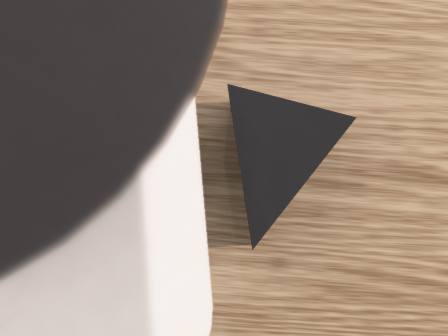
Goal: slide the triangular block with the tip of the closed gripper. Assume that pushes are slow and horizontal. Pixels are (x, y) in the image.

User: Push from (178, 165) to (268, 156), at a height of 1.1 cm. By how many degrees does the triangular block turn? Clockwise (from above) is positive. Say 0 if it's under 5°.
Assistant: 0
